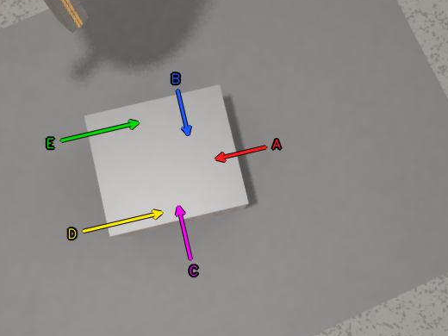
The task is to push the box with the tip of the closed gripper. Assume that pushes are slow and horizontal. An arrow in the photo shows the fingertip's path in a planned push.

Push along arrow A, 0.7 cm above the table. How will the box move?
It slides along with almost no turn.
